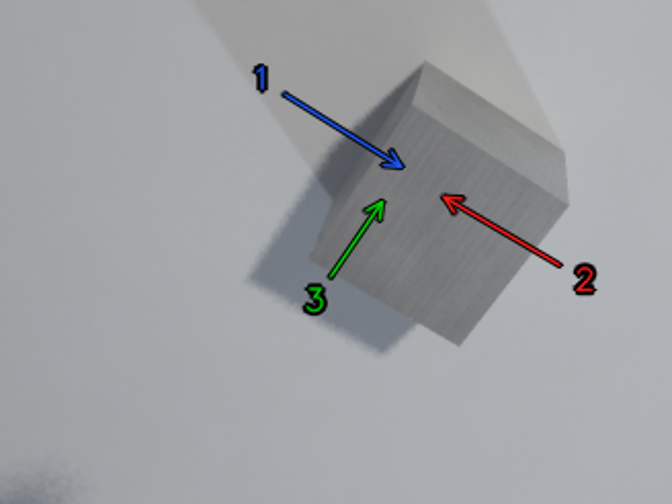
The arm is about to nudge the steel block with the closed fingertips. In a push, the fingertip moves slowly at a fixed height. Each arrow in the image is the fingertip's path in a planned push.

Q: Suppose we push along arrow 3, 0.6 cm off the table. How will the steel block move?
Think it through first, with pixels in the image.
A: The push goes from (330, 276) to (382, 201).
In the image, it goes mostly up.
The center of mass is at (442, 202). Projected to the push's height, it's at (446, 183).
The push's line passes left of the center of mass.
Pushing up, left of the center of mass, turns it clockwise.
Answer: It slides, and turns clockwise by about 10° (seen from above).
